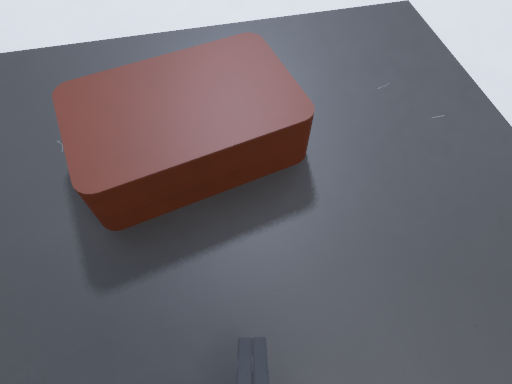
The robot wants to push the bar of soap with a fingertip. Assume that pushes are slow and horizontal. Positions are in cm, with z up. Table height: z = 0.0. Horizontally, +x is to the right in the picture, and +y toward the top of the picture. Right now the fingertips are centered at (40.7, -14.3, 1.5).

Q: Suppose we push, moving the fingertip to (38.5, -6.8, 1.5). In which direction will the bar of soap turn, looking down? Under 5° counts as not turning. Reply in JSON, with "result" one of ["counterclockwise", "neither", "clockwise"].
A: {"result": "neither"}

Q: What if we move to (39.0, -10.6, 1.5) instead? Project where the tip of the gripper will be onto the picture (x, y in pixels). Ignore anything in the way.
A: (200, 238)

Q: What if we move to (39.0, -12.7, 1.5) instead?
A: (195, 302)

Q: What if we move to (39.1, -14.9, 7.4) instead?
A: (128, 349)

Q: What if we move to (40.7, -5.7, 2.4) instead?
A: (253, 113)
